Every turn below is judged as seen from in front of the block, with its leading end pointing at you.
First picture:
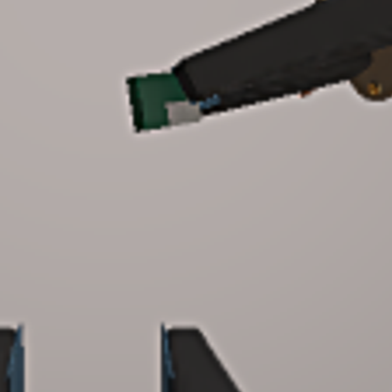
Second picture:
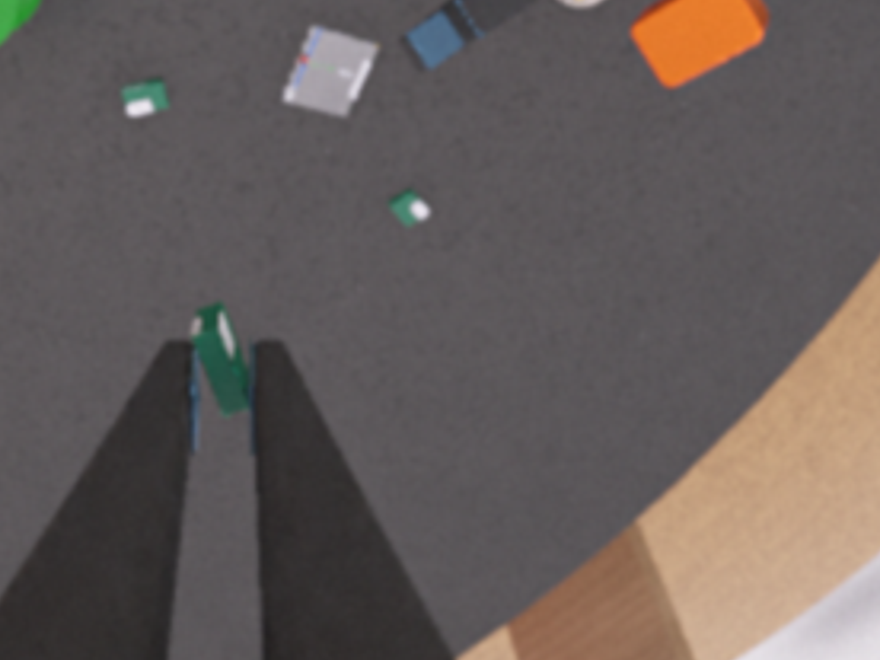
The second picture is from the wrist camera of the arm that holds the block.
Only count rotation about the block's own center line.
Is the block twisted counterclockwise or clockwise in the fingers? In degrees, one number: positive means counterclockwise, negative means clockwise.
-20
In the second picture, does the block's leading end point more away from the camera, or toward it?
Away
